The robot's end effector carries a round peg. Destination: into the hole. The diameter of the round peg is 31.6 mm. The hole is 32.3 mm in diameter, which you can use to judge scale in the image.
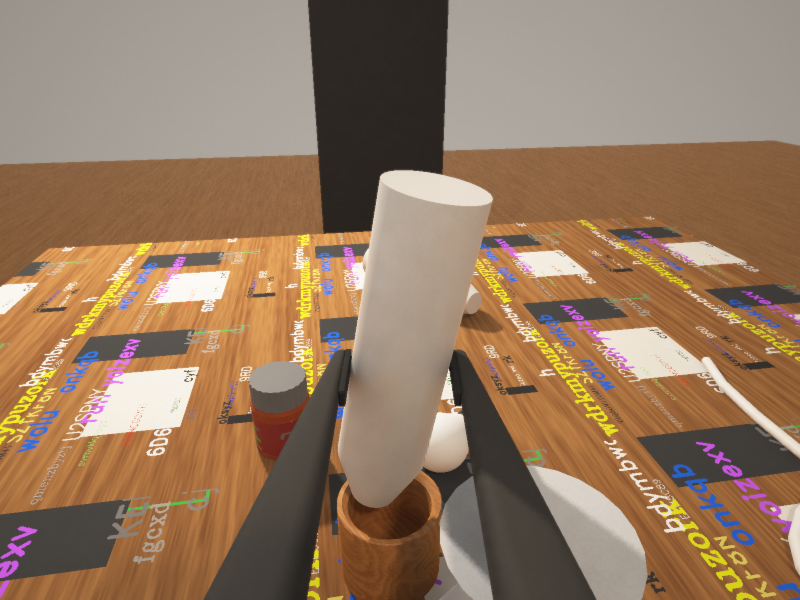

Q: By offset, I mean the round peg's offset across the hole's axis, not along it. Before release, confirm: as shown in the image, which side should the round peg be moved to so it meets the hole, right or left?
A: Right

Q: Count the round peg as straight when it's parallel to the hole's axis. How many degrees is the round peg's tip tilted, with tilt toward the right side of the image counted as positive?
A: -9.8°

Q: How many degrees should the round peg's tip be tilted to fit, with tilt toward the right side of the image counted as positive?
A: 9.8°
